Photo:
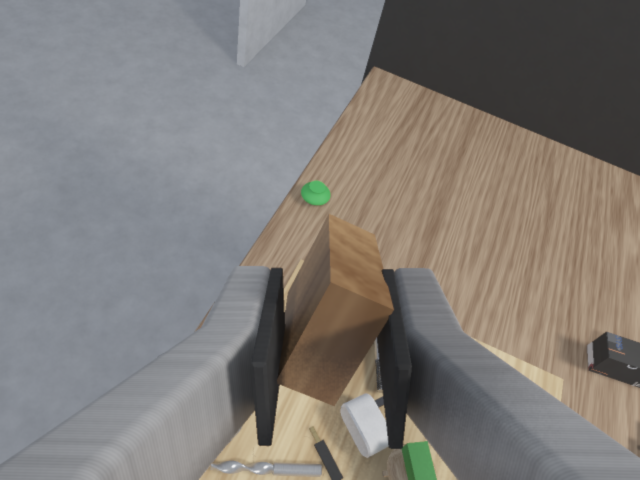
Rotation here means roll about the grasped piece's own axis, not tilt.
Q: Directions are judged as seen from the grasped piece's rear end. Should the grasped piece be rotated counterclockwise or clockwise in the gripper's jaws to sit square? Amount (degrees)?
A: 26° counterclockwise
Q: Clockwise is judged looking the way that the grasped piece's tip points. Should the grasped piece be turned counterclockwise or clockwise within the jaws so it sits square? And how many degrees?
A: 26° counterclockwise
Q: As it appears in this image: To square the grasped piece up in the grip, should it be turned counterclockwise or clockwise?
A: Counterclockwise
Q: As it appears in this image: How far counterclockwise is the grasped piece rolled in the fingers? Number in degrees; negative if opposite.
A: -26
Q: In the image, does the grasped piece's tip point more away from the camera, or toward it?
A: Away
